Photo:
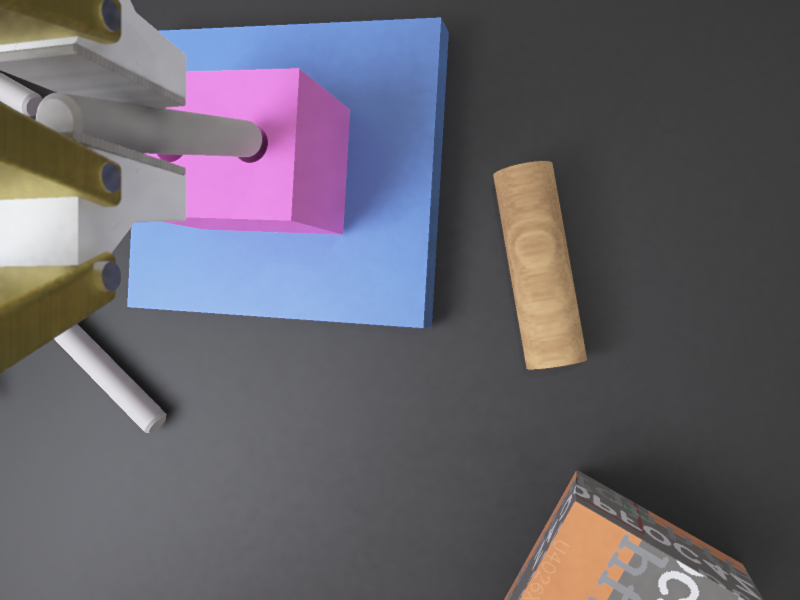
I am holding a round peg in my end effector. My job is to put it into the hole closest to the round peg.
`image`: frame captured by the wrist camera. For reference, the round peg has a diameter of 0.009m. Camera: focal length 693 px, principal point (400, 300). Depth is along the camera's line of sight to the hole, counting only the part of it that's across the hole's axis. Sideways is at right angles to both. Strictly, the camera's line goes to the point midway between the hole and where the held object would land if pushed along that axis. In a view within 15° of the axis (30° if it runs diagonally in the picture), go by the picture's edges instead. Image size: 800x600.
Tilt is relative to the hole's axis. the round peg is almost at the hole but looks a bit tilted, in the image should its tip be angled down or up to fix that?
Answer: its tip should be angled down.
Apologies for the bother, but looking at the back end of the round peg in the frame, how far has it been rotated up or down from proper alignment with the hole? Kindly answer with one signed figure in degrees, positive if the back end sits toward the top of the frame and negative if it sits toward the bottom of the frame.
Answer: -9°
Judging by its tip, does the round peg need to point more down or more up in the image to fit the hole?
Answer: down
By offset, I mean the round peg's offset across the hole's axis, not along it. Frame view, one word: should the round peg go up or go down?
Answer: down
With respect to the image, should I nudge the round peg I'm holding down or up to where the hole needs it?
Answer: down
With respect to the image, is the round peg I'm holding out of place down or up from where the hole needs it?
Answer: up
